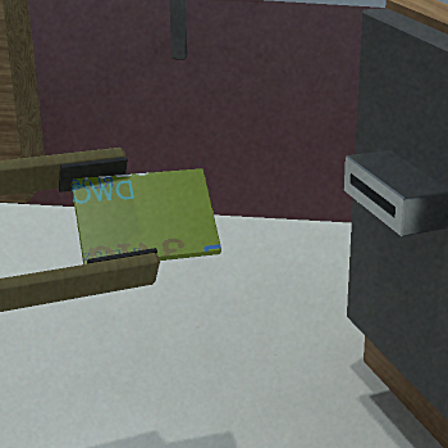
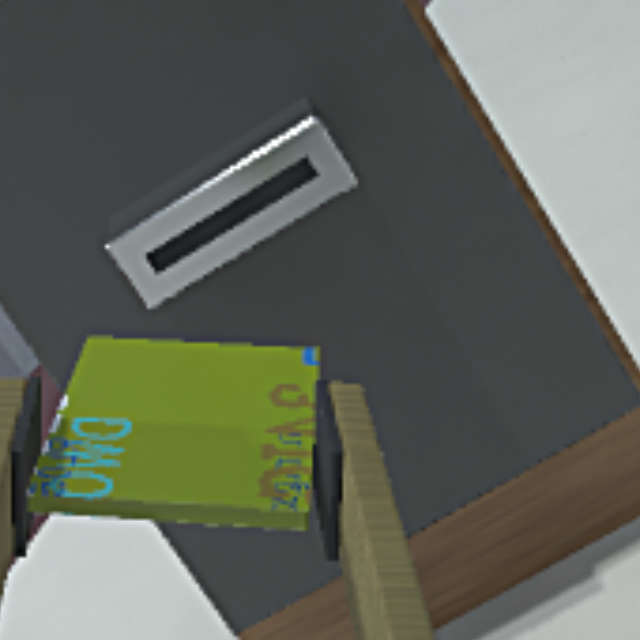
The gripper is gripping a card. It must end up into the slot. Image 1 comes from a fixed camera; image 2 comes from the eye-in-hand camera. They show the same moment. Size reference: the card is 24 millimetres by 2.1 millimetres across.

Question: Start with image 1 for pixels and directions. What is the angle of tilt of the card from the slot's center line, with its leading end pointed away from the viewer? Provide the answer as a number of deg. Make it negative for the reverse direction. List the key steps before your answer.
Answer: If it were straight, the card would be seen about 73° from end-on
It's seen about 79° from end-on
Its back end leans 79 - 73 = 6° away from the viewer, so its leading end points toward the viewer
Answer: -6

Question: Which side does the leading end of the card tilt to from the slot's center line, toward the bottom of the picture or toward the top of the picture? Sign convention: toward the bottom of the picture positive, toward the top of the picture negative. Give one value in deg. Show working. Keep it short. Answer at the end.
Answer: Leading end at (211, 210)
30 mm back along its center line: (86, 222)
If it were straight, that would be at (88, 228)
The difference has a component of 6.9 px toward the top of the picture
At about 4.29 px/mm, that's 6.9 / 4.29 = 1.6 mm
Its back end leans asin(1.6 / 30) = 3° that way, so its leading end points toward the bottom of the picture
Answer: 3

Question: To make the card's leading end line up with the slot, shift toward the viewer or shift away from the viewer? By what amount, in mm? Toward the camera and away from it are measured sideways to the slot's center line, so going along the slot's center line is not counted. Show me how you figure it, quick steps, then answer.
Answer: Image 1: leading end at (211, 210), slot at (371, 194)
Image 2: leading end at (202, 351), slot at (231, 215)
Let g be the gap along the axis, d the offset away from image 1's camera, and s the offset downward in image 1
s ≈ -2.1 mm
In image 1 it looks 39.7 mm out along the axis: 0.89 g + 0.46 d = 39.7
In image 2 it looks -4.4 mm across the axis (right is positive): -0.62 d + 0.78 s = -4.4
Solving: g = 42.3 mm, d = 4.5 mm
Answer: 4.5 mm toward

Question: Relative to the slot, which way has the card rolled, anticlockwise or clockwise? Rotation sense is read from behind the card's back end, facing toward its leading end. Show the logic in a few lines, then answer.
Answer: Across its leading end, its midline runs from (202, 170) to (221, 251)
Matched to the slot, that would run from (201, 192) to (222, 230)
So it's rolled about 33° clockwise
Answer: Clockwise

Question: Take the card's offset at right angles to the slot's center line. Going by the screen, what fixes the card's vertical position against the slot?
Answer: Bring it lower
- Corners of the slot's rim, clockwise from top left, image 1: (350, 172), (395, 206), (394, 218), (349, 183)
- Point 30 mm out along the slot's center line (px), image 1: (266, 211)
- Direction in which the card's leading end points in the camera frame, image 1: [0.93, -0.12, 0.34]
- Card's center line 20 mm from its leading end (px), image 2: (181, 443)
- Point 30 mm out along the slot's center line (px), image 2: (238, 289)
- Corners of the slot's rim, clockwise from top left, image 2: (143, 255), (306, 155), (319, 175), (156, 275)
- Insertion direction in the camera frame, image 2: [0.00, -0.26, 0.97]
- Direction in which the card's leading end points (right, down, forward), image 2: [0.11, -0.32, 0.94]
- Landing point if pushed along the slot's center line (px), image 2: (199, 234)
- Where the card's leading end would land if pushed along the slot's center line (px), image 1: (363, 187)

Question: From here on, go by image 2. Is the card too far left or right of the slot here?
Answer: left

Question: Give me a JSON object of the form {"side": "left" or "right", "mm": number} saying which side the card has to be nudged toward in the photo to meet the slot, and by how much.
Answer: {"side": "right", "mm": 4.3}

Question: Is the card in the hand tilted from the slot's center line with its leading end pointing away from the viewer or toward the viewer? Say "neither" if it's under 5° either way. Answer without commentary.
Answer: neither
